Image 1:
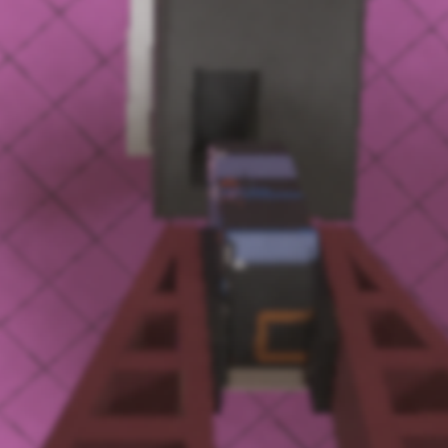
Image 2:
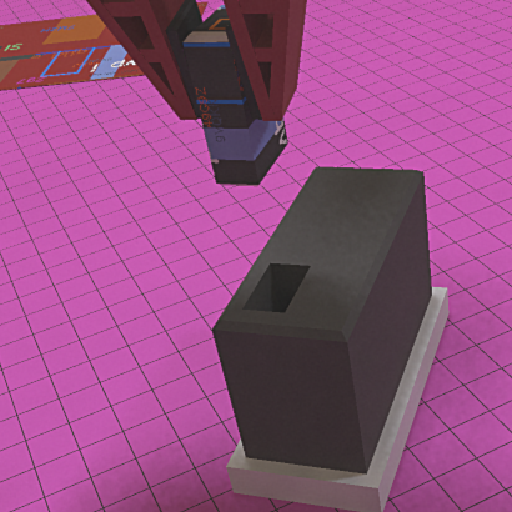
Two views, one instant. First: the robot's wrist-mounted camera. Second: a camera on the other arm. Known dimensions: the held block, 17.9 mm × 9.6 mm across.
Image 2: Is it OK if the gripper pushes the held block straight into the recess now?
Yes. It's lined up and straight, so push it straight in.
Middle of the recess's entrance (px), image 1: [224, 128]
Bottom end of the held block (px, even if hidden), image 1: [244, 205]
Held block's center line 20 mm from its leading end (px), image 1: [259, 272]
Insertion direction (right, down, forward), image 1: [-0.09, -0.16, 0.98]
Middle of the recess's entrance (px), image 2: [277, 287]
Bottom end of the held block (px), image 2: [253, 166]
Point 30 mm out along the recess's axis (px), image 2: [254, 171]
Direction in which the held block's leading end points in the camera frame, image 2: [0.12, 0.77, 0.63]
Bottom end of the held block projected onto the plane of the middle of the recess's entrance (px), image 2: [278, 287]
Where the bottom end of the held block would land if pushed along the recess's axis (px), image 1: [226, 129]
